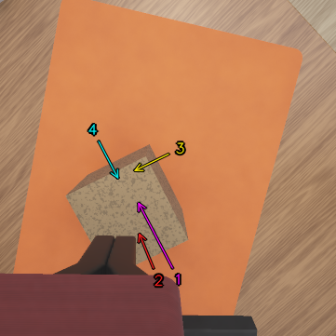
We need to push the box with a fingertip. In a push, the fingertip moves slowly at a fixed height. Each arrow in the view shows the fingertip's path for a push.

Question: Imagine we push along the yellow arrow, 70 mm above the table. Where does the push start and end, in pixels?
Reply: From (168, 154) to (135, 170)

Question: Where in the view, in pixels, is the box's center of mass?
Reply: (131, 203)

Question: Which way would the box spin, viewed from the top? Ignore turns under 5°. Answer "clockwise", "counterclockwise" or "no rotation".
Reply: counterclockwise
